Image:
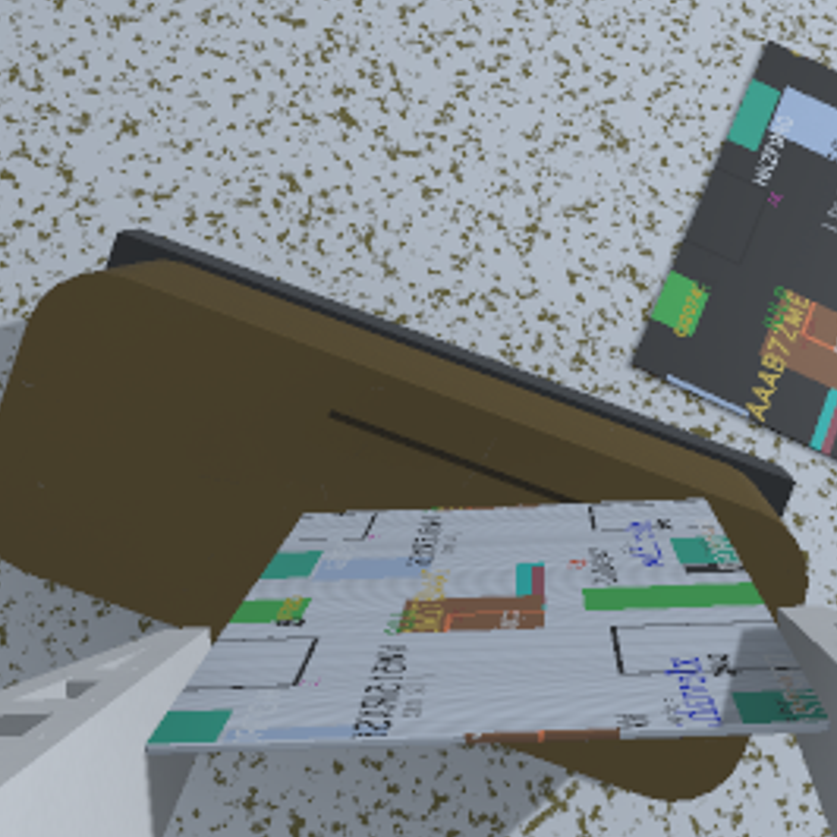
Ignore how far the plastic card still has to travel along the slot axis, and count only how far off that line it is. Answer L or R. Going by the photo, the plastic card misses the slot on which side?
L

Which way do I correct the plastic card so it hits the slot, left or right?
right

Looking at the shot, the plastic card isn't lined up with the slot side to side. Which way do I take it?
Right

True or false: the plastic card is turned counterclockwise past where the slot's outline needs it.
True

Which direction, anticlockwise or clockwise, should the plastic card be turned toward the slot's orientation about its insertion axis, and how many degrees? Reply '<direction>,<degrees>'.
clockwise,23

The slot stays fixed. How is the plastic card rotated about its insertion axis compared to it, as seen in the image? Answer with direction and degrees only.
counterclockwise 23 degrees

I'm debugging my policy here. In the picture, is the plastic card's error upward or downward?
Downward

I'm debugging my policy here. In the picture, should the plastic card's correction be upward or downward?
Upward

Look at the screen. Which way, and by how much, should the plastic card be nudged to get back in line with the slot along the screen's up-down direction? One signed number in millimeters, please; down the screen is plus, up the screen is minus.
-2.0 mm
